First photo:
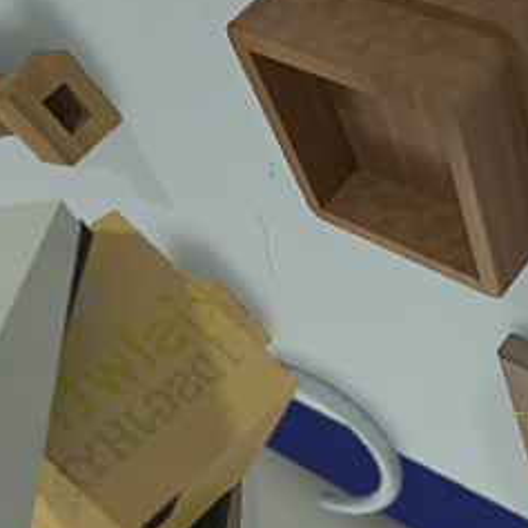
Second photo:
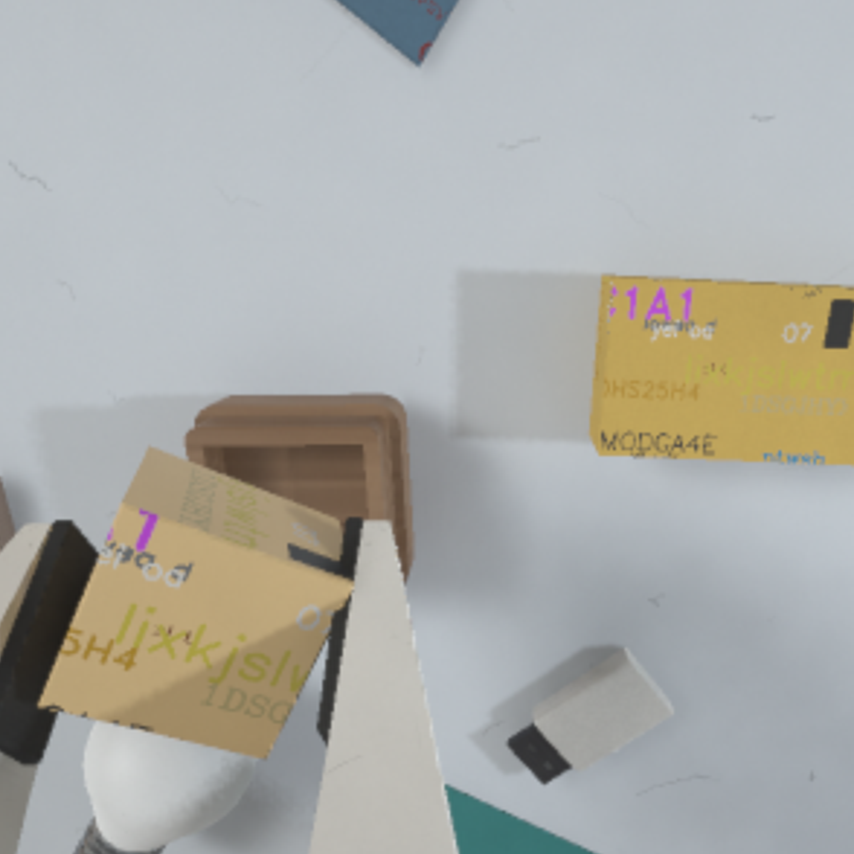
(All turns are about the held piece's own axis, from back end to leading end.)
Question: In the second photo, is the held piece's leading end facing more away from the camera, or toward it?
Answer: away

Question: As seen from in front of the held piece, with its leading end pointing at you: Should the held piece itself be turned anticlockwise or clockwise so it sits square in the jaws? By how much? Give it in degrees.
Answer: clockwise, 29.7°
